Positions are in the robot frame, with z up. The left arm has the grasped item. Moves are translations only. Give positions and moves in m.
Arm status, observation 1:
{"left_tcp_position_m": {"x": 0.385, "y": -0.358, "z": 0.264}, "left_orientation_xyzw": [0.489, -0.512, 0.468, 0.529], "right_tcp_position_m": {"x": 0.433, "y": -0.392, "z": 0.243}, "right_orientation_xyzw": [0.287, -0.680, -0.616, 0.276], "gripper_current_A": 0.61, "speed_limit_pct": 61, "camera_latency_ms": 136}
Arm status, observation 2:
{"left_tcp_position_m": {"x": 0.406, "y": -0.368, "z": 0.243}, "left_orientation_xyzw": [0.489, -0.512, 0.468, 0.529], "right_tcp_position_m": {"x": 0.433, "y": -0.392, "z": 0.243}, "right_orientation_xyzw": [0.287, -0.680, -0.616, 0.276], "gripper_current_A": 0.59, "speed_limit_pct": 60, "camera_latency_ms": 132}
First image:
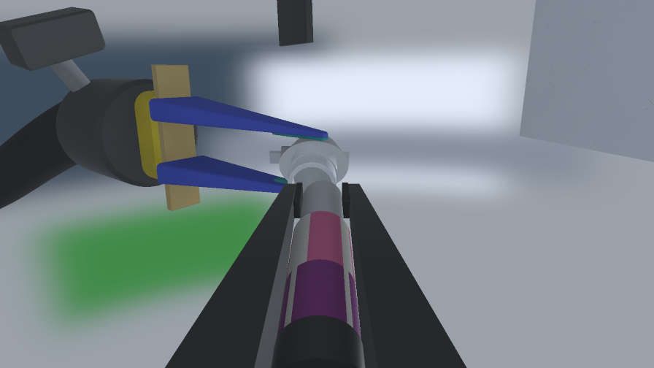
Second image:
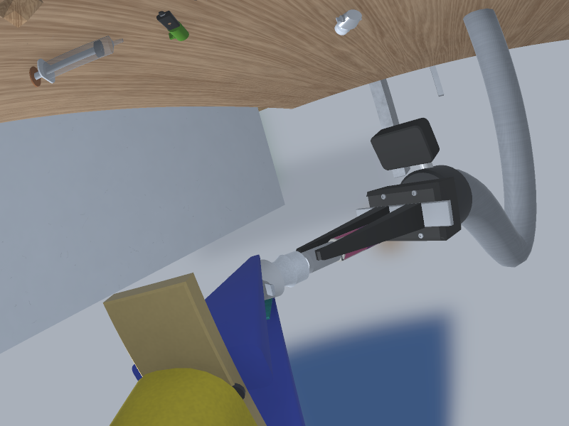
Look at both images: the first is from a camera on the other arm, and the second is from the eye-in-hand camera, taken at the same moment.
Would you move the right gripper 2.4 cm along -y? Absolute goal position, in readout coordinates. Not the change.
{"x": 0.433, "y": -0.416, "z": 0.243}
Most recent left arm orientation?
[0.489, -0.512, 0.468, 0.529]
